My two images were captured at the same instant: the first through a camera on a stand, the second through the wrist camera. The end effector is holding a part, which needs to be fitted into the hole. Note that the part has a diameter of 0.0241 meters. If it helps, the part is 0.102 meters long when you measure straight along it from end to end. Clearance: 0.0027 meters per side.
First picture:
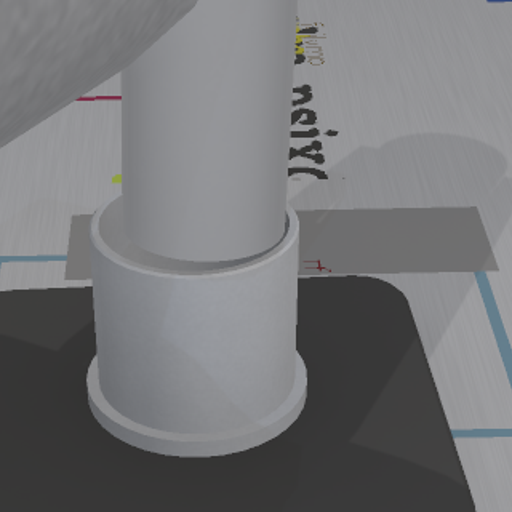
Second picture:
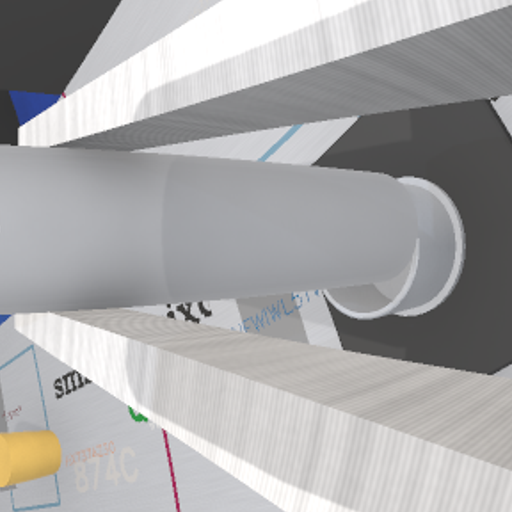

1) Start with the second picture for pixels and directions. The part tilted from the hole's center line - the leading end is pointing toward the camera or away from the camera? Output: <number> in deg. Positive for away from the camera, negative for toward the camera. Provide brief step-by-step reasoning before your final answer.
Leading end at (376, 227)
50 mm back along its center line: (236, 228)
If it were straight, that would be at (251, 228)
The difference has a component of 16.1 px away from the camera
At about 4.11 px/mm, that's 16.1 / 4.11 = 3.9 mm
Its rear end leans asin(3.9 / 50) = 4° that way, so its leading end points toward the camera
=> -4

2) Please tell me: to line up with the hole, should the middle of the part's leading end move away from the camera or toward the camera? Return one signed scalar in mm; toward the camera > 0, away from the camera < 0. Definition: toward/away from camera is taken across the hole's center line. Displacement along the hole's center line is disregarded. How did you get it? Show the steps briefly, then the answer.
The second picture: leading end at (376, 227), hole at (362, 249)
The first picture: leading end at (203, 225), hole at (193, 222)
Let g be the gap along the axis, d the offset away from the second picture's camera, and s the offset downward in the second picture
s ≈ -4.8 mm
In the second picture it looks -3.9 mm out along the axis: 0.48 g + 0.88 d + 0.03 s = -3.9
In the first picture it looks -0.5 mm out along the axis: 0.88 g + 0.43 d + 0.22 s = -0.5
Solving: g = 3.7 mm, d = -6.3 mm
=> -6.3

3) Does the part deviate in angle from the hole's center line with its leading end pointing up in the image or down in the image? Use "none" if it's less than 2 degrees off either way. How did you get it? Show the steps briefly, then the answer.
Leading end at (376, 227)
50 mm back along its center line: (236, 228)
If it were straight, that would be at (251, 228)
The difference has a component of 0.5 px up in the image
At about 5.85 px/mm, that's 0.5 / 5.85 = 0.1 mm
Its rear end leans asin(0.1 / 50) = 0° that way
=> none
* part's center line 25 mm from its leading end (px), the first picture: (207, 60)
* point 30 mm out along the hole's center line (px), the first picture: (190, 35)
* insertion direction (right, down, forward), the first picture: [0.02, 0.81, 0.59]
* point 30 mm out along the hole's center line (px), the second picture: (297, 253)
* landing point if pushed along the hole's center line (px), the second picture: (383, 227)
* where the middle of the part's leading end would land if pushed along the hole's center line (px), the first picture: (203, 247)
